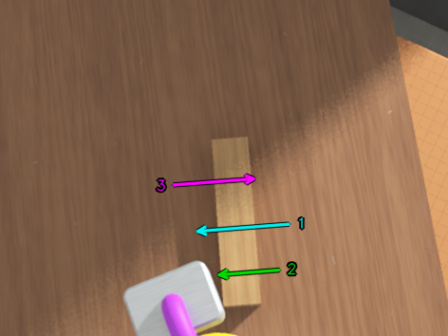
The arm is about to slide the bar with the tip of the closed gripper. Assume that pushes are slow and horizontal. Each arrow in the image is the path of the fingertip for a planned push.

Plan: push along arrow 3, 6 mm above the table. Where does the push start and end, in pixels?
From [173, 184] to [253, 178]

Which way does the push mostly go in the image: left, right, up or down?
right

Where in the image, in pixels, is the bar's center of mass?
[236, 221]

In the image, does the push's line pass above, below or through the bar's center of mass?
Above it

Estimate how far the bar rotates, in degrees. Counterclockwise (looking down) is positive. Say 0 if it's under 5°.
-35
